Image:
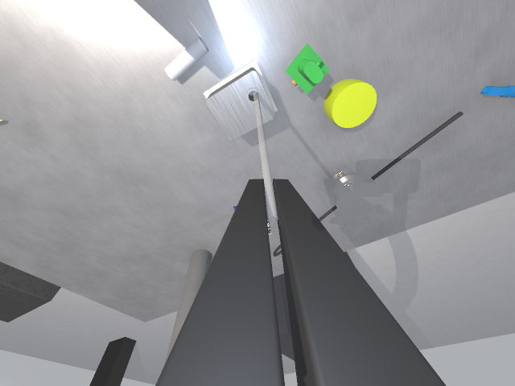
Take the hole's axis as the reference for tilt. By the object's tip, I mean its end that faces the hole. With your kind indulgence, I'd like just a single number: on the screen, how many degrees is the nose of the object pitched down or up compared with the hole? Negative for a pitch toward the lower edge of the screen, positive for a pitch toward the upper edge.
+10°
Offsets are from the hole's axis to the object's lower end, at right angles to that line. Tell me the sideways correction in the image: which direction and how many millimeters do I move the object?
Left, 2.4 mm
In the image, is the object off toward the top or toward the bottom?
Top
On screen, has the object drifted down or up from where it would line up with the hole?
Up
